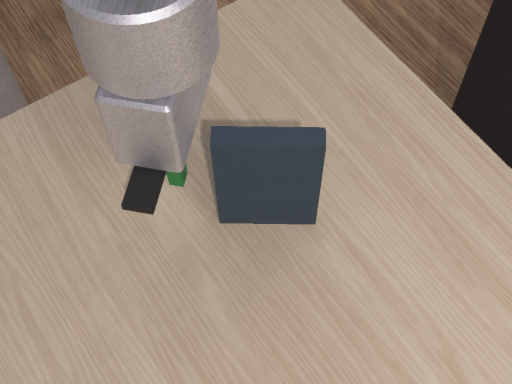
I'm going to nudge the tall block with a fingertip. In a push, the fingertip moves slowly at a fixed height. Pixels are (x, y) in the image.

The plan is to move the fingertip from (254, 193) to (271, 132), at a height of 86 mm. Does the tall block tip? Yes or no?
Yes
